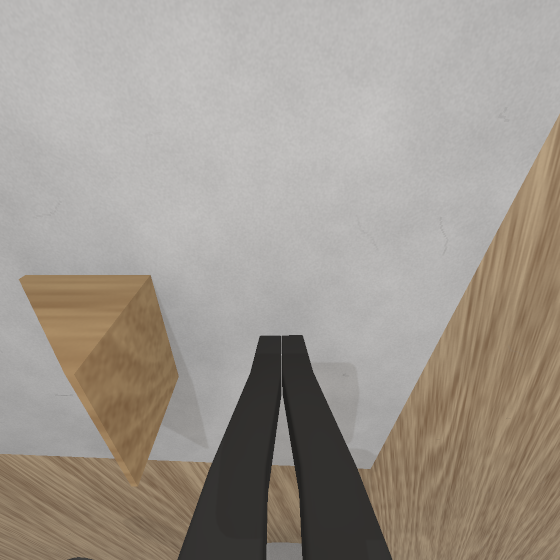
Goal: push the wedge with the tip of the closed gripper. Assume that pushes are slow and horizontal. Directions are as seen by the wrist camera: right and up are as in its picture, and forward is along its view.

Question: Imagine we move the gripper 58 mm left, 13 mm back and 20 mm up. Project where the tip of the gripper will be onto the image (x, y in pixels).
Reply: (104, 293)

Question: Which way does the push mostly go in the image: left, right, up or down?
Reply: left

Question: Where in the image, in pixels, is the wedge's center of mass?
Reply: (108, 360)

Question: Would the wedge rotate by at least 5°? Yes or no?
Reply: Yes

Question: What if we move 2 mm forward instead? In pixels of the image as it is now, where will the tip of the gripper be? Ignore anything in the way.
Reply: (281, 345)

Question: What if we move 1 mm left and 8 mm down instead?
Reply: (277, 367)

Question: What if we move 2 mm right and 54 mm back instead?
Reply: (296, 418)

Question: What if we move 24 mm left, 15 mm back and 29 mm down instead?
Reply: (207, 450)

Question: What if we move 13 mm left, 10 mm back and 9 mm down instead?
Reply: (244, 381)
